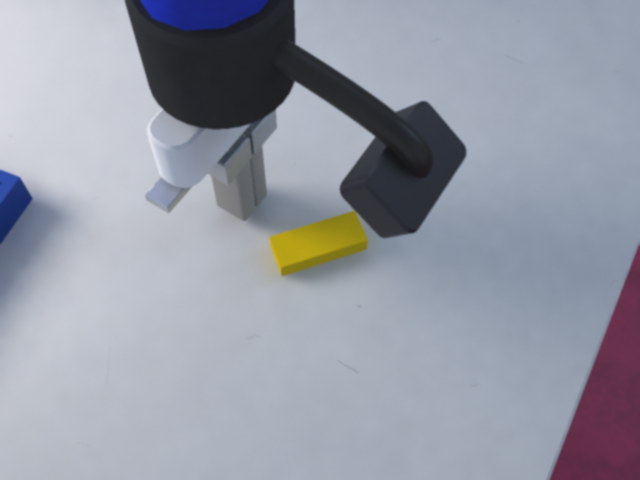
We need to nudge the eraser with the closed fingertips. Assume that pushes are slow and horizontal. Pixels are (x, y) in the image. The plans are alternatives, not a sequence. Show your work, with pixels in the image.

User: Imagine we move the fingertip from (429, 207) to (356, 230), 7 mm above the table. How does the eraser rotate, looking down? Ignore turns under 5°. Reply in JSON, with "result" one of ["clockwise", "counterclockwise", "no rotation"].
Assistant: Center of mass: (318, 243)
The line of the push goes through the center of mass.
That leaves almost no lever to turn it.
Answer: {"result": "no rotation"}

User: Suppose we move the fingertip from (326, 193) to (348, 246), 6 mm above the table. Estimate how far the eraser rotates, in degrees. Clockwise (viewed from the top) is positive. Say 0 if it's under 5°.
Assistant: Center of mass: (318, 243)
Looking along the push, its line passes 17 mm left of the center of mass.
Pushing on the left turns it clockwise.
Answer: 53

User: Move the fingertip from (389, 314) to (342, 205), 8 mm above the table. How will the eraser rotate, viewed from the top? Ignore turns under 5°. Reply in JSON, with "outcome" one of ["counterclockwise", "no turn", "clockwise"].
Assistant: Center of mass: (318, 243)
Looking along the push, its line passes 23 mm right of the center of mass.
Pushing on the right turns it counterclockwise.
Answer: {"outcome": "counterclockwise"}

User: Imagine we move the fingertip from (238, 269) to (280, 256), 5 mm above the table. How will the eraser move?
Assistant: Center of mass: (318, 243)
Looking along the push, its line passes 1 mm right of the center of mass.
That leaves almost no lever to turn it.
Answer: It slides along with almost no turn.

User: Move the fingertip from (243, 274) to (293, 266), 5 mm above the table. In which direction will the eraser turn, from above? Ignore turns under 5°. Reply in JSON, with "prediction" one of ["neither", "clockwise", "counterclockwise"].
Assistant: Center of mass: (318, 243)
Looking along the push, its line passes 13 mm right of the center of mass.
Pushing on the right turns it counterclockwise.
Answer: {"prediction": "counterclockwise"}

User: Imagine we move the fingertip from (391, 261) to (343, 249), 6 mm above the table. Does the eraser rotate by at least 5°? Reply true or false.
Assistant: Center of mass: (318, 243)
The line of the push goes through the center of mass.
The fingertip meets that side 54° from head-on, so it slides along it, and the force ends up right of the center of mass.
That turns it counterclockwise.
Answer: true

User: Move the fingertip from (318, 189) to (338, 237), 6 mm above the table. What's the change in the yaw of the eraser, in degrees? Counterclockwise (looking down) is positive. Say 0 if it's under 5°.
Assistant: Center of mass: (318, 243)
Looking along the push, its line passes 13 mm left of the center of mass.
Pushing on the left turns it clockwise.
Answer: -44

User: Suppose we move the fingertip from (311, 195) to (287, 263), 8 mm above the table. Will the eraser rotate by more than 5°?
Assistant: Center of mass: (318, 243)
Looking along the push, its line passes 14 mm right of the center of mass.
Pushing on the right turns it counterclockwise.
Answer: Yes.
